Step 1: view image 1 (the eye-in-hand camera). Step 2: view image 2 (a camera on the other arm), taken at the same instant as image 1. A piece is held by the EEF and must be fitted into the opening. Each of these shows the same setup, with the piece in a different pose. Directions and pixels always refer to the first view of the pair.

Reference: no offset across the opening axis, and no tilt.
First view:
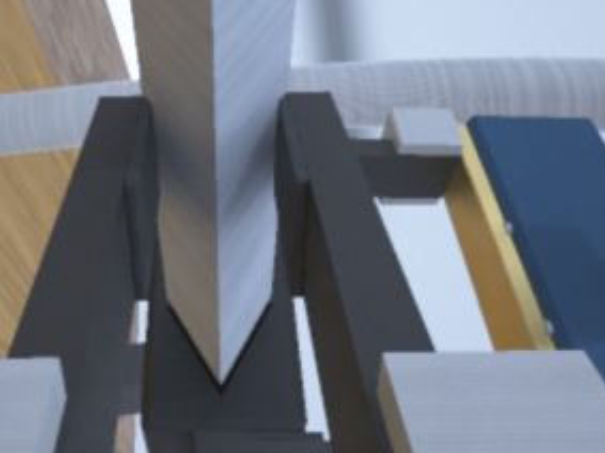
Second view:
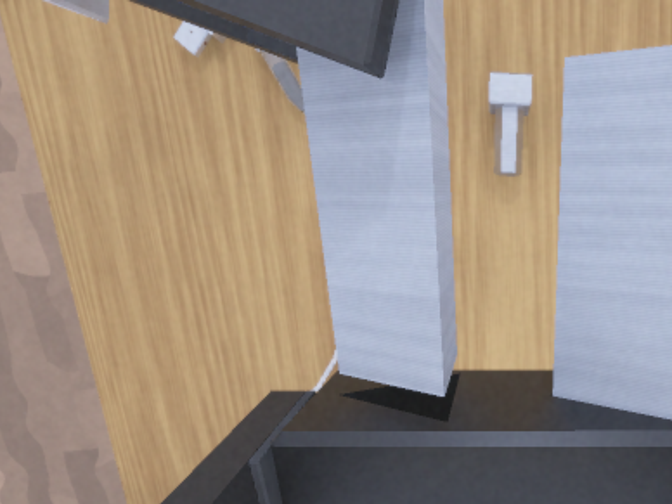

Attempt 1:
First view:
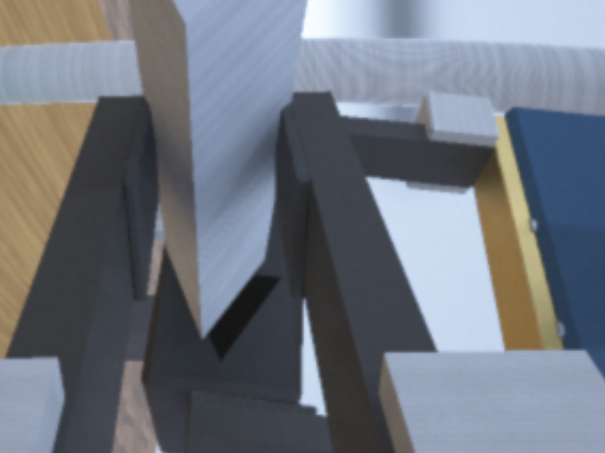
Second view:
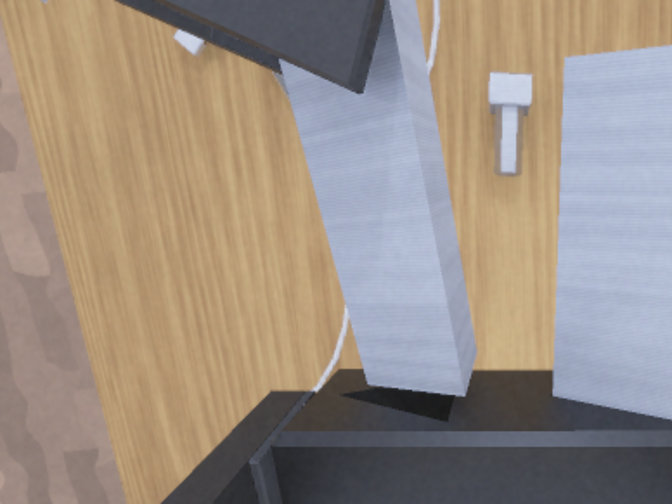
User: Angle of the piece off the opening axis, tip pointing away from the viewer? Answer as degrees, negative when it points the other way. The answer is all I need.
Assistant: +8

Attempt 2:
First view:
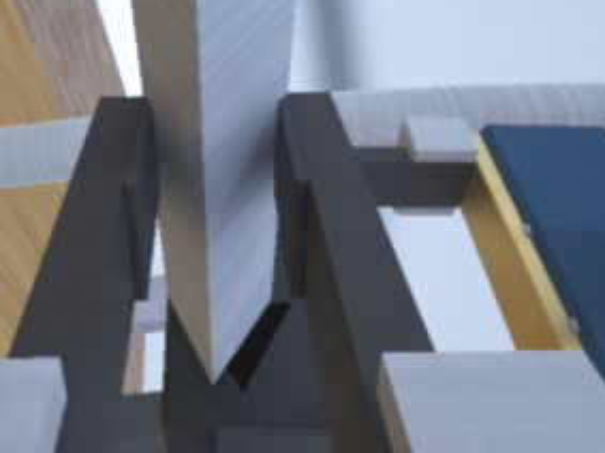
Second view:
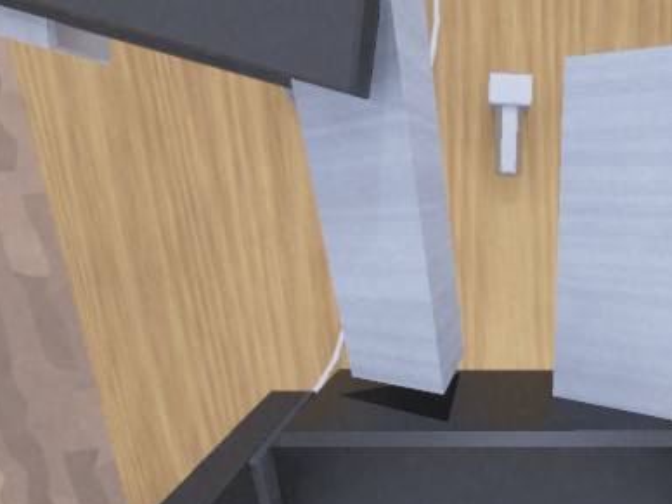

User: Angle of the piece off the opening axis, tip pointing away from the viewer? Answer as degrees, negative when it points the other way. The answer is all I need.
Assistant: +4

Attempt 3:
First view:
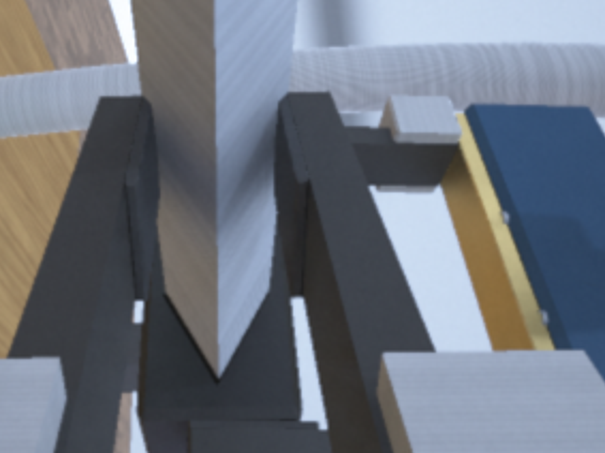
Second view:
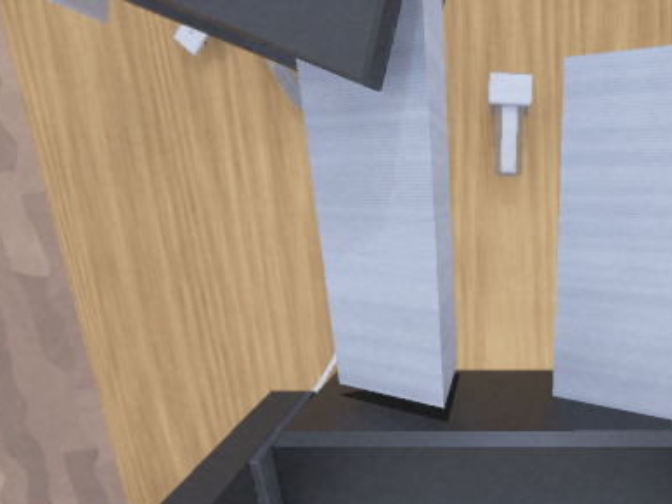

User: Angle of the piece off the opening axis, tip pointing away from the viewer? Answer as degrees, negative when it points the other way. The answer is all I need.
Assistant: 0

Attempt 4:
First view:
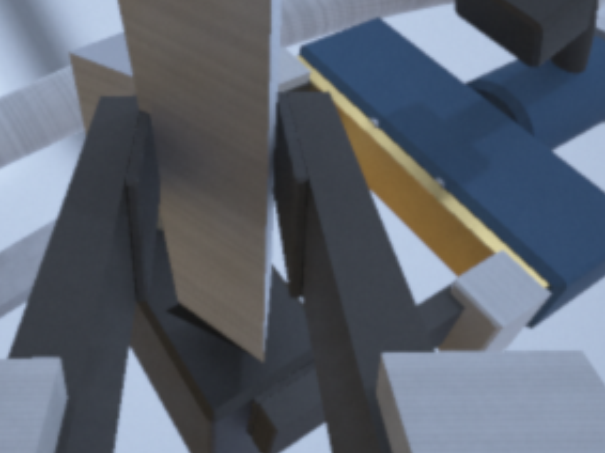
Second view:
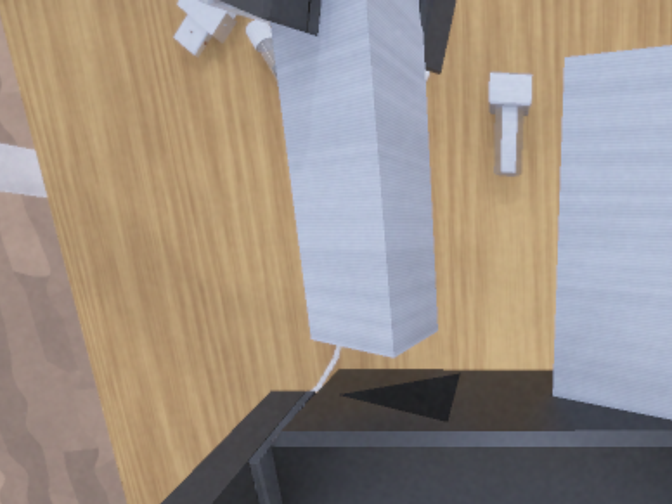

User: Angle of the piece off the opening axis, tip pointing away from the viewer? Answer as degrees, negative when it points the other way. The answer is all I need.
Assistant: +3

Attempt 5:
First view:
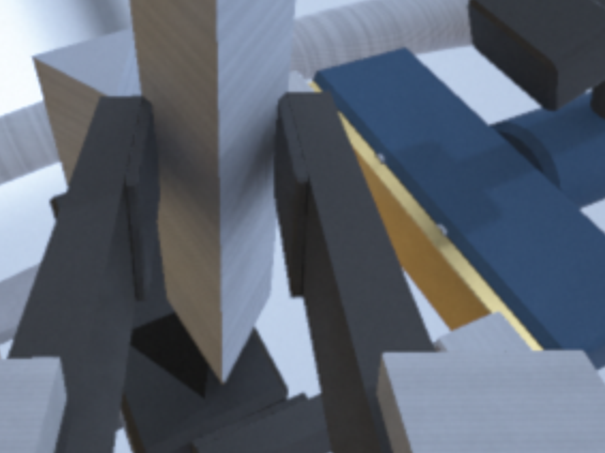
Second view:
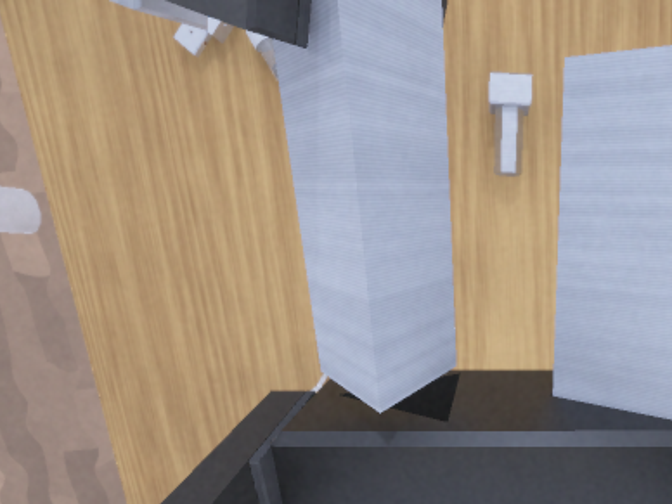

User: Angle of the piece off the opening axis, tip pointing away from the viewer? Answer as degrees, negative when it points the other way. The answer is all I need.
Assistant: 0
